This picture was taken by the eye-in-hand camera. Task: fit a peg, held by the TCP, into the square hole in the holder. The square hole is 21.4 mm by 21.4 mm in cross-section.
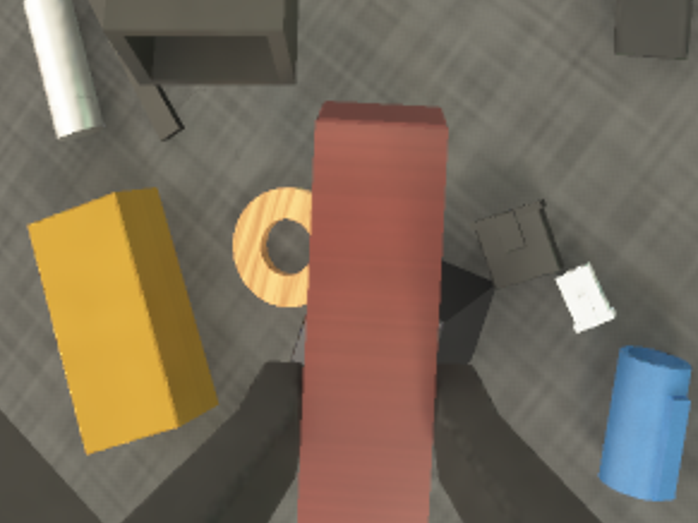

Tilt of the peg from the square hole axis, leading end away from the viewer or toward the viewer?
toward

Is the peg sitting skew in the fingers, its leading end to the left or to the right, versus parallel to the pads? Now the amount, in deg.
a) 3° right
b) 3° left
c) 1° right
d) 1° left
a

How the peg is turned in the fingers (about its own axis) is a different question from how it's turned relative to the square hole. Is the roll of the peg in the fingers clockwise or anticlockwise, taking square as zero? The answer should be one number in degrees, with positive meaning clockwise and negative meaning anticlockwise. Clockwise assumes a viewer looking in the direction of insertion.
-1

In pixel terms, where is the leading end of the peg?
(382, 112)

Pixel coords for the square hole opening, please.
(205, 59)

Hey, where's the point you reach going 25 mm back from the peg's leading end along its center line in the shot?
(374, 273)

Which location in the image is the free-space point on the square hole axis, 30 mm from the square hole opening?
(193, 254)

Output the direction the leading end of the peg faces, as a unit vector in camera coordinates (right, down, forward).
[0.05, -1.00, -0.04]

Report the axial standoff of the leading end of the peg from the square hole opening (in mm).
8.4

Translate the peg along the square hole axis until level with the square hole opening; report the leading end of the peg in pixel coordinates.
(382, 60)

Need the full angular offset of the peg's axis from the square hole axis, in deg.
25
